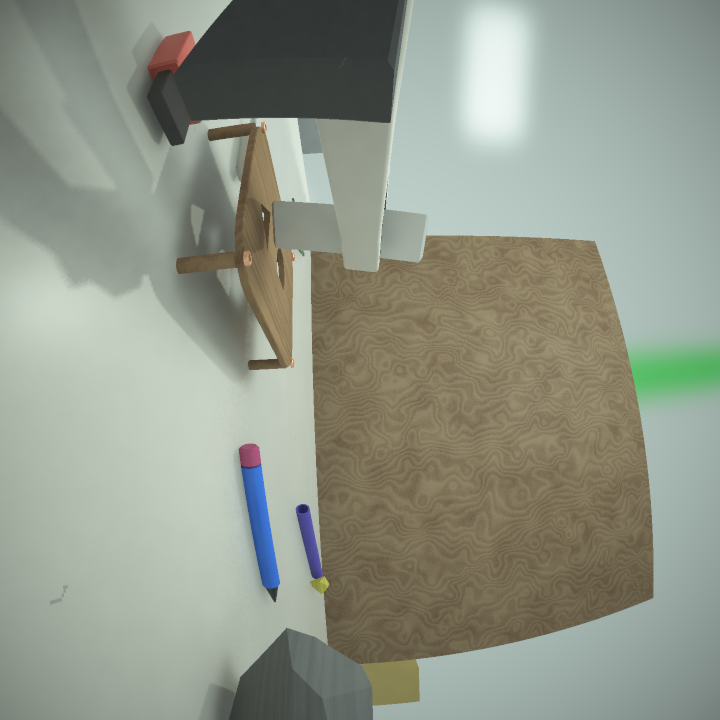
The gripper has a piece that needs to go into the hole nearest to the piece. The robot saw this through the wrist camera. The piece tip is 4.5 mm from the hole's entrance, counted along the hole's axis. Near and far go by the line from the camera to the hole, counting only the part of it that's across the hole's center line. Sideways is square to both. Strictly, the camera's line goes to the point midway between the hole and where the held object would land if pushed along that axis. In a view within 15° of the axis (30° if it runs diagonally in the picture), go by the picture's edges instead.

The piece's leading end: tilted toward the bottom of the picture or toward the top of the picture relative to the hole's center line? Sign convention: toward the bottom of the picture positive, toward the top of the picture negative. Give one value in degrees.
-8
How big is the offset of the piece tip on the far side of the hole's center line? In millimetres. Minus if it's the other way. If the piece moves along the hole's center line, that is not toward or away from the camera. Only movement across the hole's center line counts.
-4.0
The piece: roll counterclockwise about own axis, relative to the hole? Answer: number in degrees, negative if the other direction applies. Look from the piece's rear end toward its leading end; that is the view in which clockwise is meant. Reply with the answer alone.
+4
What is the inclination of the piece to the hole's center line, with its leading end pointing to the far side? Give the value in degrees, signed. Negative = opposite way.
+7
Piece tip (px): (276, 218)
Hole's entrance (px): (266, 222)
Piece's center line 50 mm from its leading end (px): (411, 231)
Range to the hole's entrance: 15.9 cm
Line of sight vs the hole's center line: 80 deg
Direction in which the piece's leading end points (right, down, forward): [-0.99, -0.12, 0.04]
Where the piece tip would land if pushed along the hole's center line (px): (264, 219)
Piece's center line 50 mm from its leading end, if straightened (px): (410, 211)
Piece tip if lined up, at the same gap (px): (278, 221)
